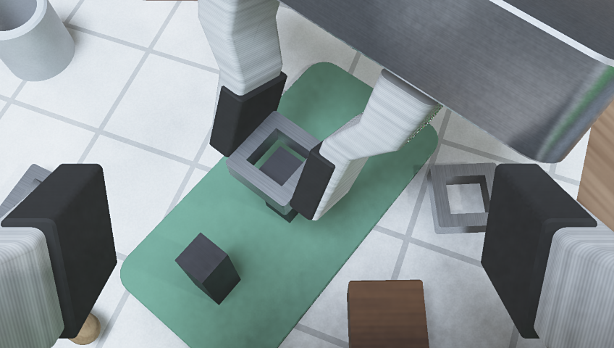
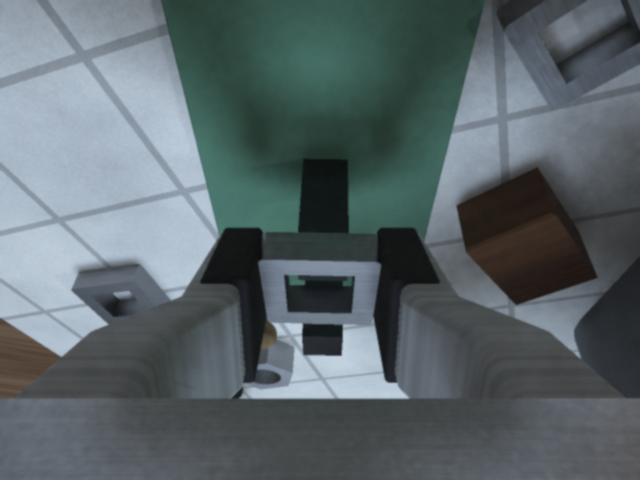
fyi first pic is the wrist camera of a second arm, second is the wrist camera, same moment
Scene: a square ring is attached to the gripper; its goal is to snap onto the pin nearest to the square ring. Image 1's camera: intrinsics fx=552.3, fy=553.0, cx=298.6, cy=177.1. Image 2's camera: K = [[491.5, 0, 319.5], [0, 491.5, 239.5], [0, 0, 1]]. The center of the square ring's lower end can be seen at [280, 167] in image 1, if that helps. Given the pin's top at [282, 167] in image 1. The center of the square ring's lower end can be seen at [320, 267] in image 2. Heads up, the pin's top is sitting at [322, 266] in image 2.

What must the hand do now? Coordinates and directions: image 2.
It's lined up and straight, so slide it straight on.
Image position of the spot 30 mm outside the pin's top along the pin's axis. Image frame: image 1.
[275, 125]
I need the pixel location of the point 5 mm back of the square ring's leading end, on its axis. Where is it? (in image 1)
[279, 160]
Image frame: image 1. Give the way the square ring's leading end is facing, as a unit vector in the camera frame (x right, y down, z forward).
[0.04, 0.42, 0.90]
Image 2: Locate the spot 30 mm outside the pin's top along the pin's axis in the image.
[319, 378]
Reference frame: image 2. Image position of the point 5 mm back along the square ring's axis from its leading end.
[319, 283]
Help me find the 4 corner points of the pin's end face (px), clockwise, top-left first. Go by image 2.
[296, 249], [349, 250], [347, 281], [298, 280]
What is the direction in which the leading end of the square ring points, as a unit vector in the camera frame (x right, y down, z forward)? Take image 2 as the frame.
[0.03, -0.77, 0.64]
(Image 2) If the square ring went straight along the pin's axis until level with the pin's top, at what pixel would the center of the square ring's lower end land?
[320, 266]
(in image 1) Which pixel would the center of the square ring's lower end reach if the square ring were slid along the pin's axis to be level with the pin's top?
[280, 167]
